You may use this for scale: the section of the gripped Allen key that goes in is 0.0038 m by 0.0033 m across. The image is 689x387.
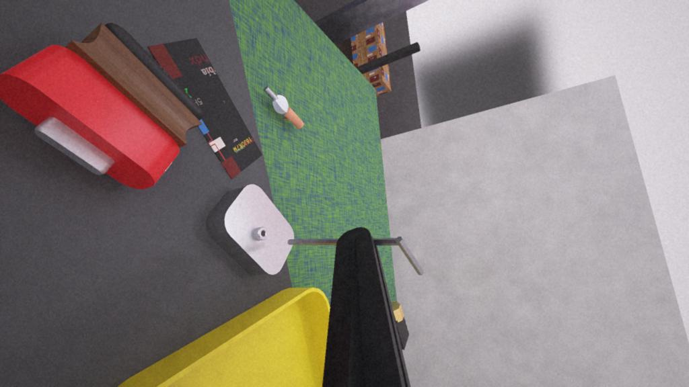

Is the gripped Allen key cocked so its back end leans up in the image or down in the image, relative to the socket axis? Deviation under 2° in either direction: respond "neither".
down
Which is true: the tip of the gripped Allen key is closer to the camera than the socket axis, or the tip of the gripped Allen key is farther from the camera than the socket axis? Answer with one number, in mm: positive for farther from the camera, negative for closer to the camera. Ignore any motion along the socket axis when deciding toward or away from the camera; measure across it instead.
10.9
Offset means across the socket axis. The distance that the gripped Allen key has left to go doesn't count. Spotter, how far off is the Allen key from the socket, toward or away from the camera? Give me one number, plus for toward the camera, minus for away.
-10.9 mm
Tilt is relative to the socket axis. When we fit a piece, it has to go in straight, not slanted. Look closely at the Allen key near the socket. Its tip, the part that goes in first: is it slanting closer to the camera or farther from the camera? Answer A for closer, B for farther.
B
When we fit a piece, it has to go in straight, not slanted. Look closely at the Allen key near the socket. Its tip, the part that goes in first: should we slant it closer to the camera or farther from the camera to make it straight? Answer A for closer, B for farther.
A
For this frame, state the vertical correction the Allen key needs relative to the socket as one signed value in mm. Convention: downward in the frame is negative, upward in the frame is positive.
+7.4 mm
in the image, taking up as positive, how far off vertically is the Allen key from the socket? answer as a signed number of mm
-7.4 mm
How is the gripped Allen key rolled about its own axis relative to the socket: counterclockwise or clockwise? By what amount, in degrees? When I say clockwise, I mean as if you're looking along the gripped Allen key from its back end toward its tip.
Hard to tell from this view: probably between 26° clockwise and 27° counterclockwise. A closer look or another angle would help.
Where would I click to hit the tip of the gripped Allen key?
(289,242)
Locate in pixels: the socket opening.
(263,233)
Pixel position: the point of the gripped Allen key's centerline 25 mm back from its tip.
(317,241)
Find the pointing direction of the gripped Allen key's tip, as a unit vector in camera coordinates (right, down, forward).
[-0.79, 0.09, 0.61]
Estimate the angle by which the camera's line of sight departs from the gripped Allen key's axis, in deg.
42
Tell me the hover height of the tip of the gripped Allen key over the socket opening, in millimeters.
10.9
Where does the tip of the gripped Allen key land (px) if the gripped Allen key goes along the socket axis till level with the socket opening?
(276,243)
